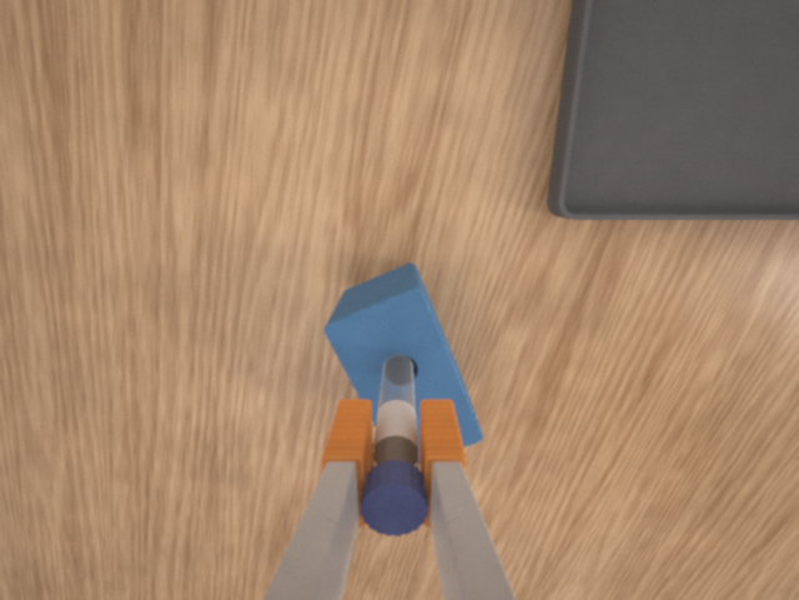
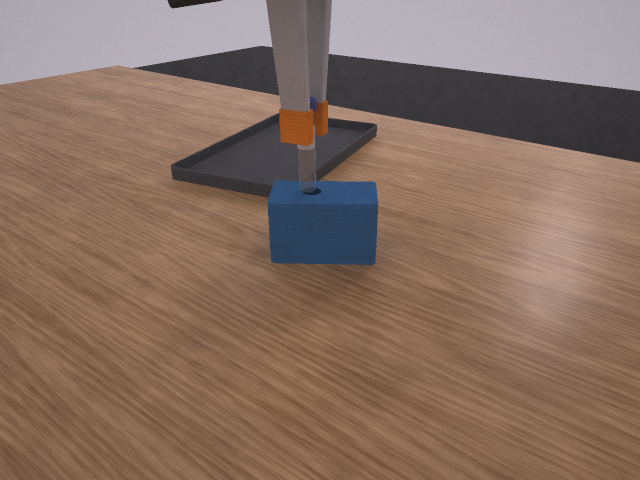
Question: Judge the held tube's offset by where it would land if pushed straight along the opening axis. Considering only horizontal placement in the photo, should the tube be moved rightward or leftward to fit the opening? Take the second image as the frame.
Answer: It should be moved rightward.
